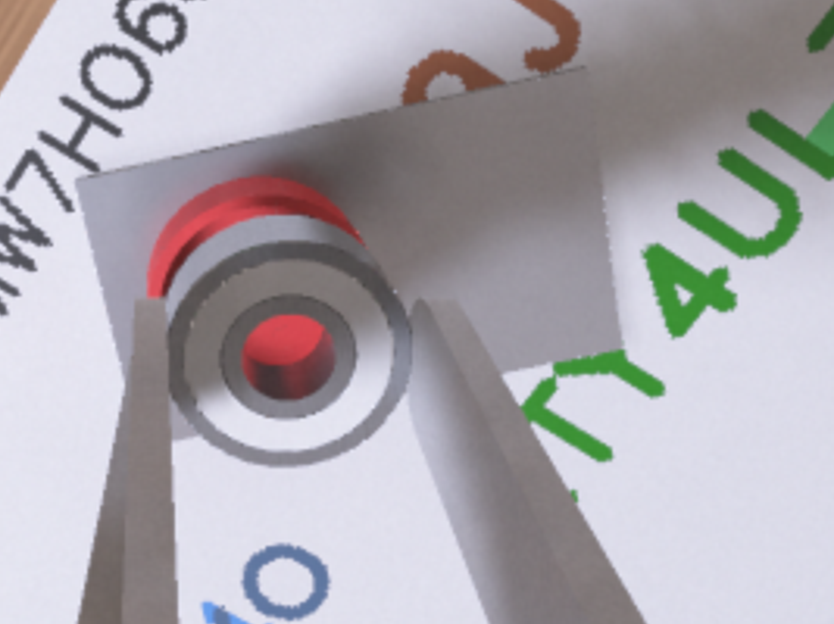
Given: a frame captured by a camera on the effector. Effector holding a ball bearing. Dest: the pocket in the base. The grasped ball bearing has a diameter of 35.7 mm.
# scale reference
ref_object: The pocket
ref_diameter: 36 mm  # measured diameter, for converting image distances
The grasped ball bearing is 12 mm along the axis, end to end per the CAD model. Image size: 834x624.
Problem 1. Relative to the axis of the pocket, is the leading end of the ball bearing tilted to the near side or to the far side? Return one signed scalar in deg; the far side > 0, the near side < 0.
-2.0
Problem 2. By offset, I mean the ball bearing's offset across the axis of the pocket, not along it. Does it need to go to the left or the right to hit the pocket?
left
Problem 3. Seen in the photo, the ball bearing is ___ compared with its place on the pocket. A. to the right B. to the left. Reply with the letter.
A
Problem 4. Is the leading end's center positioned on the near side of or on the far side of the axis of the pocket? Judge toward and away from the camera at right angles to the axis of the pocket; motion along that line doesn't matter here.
near side
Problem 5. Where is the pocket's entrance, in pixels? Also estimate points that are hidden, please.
(264, 308)
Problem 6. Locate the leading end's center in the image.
(278, 325)
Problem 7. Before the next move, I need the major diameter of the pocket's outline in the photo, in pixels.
211 px
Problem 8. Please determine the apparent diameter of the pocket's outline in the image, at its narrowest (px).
197 px
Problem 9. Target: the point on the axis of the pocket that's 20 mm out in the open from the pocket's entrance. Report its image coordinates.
(278, 352)
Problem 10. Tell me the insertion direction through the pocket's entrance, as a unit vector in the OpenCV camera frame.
[0.00, -0.26, 0.97]
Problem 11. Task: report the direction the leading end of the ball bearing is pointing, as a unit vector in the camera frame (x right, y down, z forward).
[0.00, -0.30, 0.96]
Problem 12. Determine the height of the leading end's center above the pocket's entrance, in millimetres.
19.0 mm
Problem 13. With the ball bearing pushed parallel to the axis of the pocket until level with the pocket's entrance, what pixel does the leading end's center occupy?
(266, 285)
